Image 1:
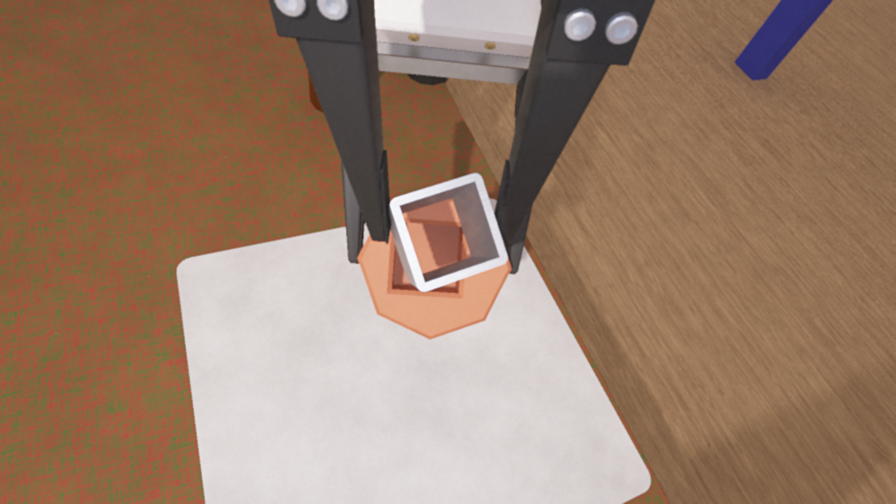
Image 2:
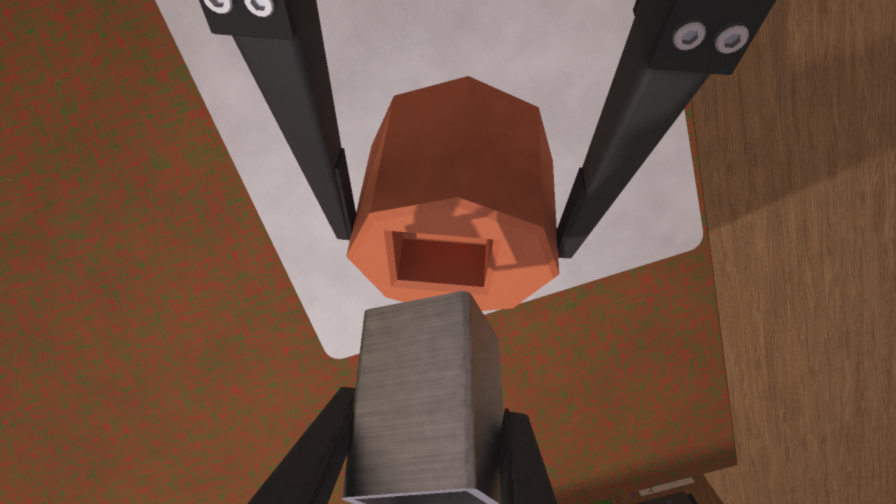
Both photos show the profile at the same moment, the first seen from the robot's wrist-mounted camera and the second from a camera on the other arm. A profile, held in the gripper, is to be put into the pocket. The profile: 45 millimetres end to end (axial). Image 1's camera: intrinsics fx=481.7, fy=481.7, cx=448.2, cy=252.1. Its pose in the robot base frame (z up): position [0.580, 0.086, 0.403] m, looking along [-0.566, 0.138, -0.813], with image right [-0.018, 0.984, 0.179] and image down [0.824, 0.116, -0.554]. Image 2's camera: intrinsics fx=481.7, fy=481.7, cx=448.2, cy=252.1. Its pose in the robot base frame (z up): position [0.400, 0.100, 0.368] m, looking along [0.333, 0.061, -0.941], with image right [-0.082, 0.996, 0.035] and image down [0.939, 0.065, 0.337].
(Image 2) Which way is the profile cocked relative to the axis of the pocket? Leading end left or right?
left

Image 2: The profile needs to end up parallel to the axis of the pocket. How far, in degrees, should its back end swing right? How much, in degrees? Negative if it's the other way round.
-4.1

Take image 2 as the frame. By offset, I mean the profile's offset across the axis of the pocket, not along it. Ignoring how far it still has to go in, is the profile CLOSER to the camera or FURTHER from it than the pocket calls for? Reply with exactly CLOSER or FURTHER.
CLOSER

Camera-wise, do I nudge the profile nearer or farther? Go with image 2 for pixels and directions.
farther

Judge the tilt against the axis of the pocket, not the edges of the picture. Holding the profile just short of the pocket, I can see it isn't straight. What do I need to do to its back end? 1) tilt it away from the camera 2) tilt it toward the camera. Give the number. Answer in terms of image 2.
1

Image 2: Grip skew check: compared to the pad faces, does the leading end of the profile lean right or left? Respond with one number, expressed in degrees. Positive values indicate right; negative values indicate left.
-7.7

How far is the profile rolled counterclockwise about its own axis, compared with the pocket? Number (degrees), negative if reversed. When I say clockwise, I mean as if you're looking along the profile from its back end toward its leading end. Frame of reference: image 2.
+22.3

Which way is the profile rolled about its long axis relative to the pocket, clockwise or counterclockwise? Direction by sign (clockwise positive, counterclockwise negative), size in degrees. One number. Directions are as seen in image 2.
-22.3

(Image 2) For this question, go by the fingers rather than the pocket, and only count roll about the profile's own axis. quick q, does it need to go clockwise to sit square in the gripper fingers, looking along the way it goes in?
yes

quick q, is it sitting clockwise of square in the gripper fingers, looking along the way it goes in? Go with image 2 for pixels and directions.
no
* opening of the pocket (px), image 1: (427, 258)
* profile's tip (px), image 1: (432, 237)
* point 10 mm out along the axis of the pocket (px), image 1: (428, 259)
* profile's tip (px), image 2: (434, 326)
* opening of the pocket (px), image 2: (441, 265)
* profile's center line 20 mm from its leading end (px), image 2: (433, 396)
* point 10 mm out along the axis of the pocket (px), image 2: (438, 292)
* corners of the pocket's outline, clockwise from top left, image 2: (390, 234), (493, 243), (483, 292), (396, 284)
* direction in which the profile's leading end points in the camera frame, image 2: [0.00, -0.80, 0.60]
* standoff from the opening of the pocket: 26.3 mm
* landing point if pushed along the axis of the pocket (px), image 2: (442, 248)
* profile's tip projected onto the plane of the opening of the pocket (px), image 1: (429, 235)
